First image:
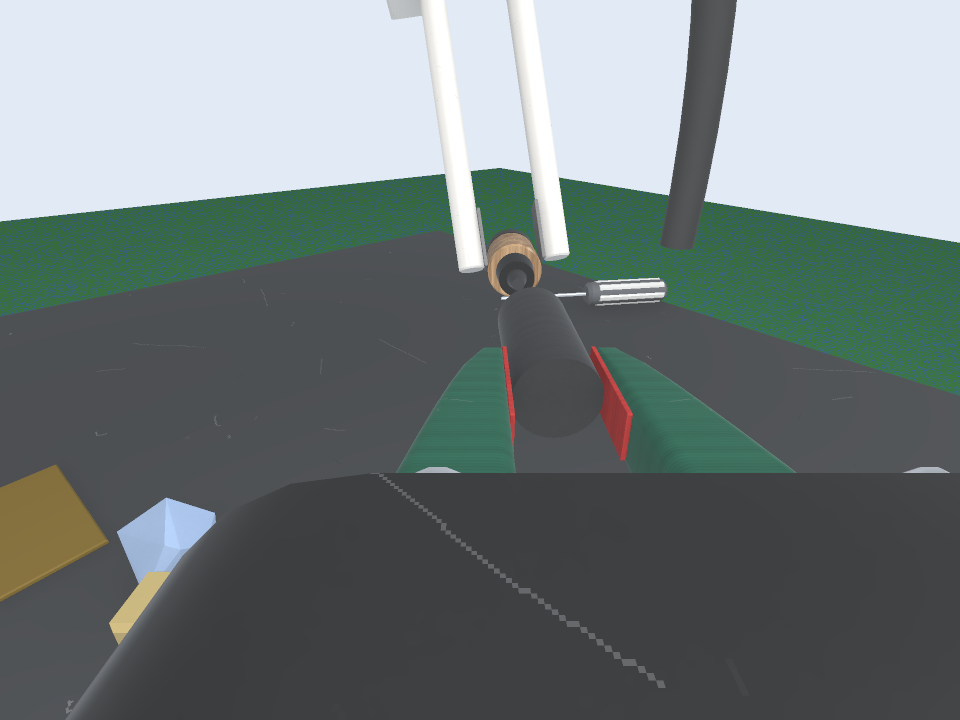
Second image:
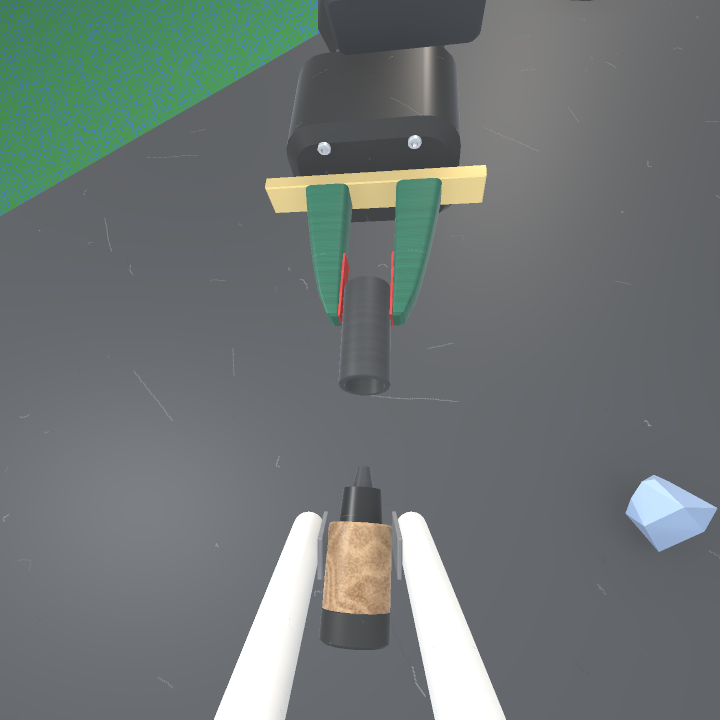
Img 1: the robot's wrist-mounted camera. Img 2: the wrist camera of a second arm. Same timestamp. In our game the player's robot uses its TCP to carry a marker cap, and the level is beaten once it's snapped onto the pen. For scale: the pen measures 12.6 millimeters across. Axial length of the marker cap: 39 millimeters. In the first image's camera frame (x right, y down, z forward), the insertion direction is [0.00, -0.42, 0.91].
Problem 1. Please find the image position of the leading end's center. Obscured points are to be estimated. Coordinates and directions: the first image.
[531, 319]

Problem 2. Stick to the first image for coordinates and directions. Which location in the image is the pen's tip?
[518, 284]

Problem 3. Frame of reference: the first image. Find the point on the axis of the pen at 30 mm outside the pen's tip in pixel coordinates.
[527, 317]

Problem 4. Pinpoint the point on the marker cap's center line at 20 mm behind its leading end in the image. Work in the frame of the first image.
[542, 354]

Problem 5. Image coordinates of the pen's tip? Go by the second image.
[363, 467]

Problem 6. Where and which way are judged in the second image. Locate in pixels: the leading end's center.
[364, 386]

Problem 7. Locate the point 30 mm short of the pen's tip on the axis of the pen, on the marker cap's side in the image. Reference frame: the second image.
[368, 375]

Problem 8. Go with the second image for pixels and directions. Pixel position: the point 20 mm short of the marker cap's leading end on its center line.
[366, 333]

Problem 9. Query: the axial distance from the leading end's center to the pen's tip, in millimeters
26.7

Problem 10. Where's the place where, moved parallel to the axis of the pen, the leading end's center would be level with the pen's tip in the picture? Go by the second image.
[359, 468]

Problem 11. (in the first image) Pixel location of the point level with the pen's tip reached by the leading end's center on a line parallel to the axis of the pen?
[522, 289]

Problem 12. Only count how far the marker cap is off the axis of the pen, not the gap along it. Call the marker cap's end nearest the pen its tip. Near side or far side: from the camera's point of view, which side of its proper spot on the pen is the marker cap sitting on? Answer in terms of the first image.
Far side

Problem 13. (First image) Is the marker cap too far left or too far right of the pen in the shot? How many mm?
Right, 1.0 mm

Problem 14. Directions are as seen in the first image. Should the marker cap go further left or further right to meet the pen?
left

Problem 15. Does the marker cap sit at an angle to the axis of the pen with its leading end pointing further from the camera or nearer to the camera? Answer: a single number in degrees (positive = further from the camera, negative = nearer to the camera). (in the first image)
-3.2

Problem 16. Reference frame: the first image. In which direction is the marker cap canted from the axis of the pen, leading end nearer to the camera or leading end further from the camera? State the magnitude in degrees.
3.2° nearer

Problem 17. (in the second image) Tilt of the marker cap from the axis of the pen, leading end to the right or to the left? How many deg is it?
1.3° right

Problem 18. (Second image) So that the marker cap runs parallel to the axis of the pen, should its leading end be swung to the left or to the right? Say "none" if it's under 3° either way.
none
